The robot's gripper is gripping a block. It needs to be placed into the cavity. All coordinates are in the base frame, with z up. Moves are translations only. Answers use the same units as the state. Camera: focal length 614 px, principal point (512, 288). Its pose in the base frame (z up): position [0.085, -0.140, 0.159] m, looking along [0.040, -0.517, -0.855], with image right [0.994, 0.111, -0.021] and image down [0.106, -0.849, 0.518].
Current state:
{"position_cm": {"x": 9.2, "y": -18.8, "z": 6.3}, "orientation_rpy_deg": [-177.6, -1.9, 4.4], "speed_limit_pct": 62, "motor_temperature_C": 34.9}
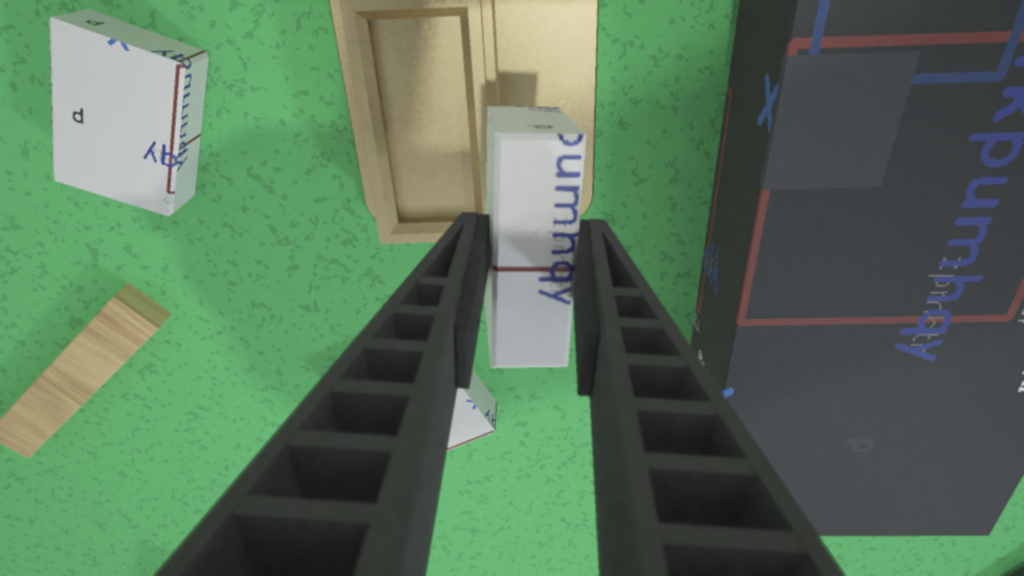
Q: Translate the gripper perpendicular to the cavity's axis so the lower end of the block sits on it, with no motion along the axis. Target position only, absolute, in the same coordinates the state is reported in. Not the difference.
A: {"x": 7.0, "y": -18.0, "z": 6.3}
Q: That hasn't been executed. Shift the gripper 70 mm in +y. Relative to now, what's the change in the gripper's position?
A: {"x": 0.0, "y": 7.0, "z": 0.0}
